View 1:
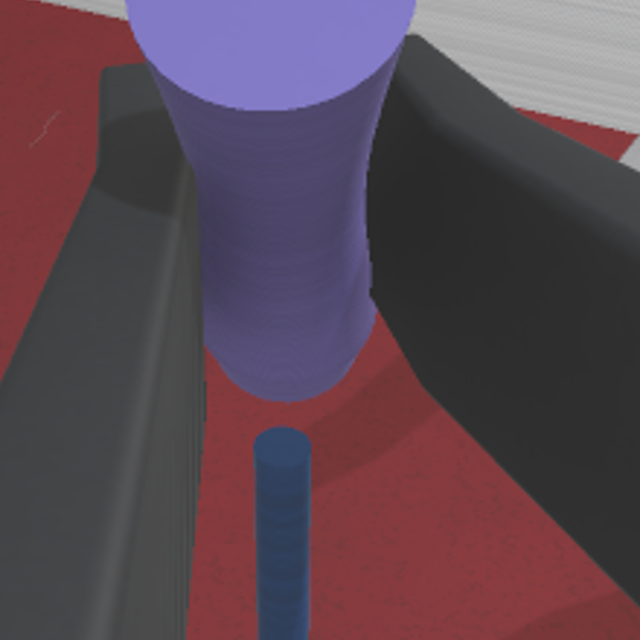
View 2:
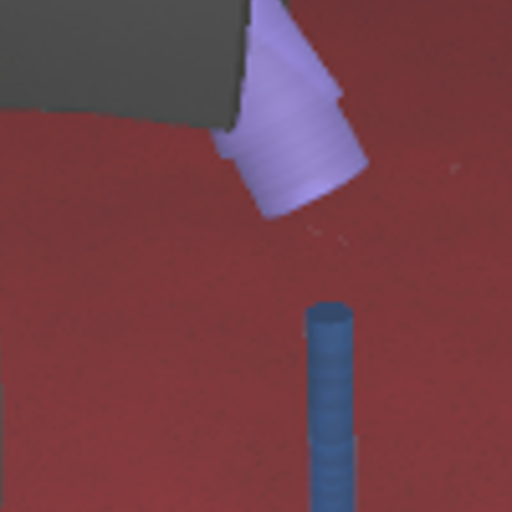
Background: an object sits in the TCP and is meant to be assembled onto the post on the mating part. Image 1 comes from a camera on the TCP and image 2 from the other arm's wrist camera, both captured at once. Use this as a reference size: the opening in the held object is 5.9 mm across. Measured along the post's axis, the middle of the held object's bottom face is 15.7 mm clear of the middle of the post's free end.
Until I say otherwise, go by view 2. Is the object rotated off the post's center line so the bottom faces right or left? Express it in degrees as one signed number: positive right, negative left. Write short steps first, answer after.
Bottom at [316, 190]
10 mm back along its center line: [275, 114]
If it were straight, that would be at [315, 109]
The difference has a component of 39.9 px left
At about 8.8 px/mm, that's 39.9 / 8.8 = 4.5 mm
Its upper end leans asin(4.5 / 10) = 27° that way, so its bottom points right
Final answer: 27
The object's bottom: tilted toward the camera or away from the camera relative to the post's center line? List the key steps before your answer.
If it were straight, the object would be seen about 67° from end-on
It's seen about 83° from end-on
Its upper end leans 83 - 67 = 16° away from the camera, so its bottom points toward the camera
Final answer: toward
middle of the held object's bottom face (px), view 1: [285, 331]
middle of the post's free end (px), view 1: [282, 446]
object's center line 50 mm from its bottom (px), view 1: [272, 45]
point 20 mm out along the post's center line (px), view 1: [282, 286]
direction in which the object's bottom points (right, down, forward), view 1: [0.12, 0.40, 0.91]
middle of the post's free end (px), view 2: [329, 312]
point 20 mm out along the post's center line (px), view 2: [326, 157]
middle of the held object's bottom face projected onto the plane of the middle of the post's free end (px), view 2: [319, 311]
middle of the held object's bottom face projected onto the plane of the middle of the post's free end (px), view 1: [285, 455]
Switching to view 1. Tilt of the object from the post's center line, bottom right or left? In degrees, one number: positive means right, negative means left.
1
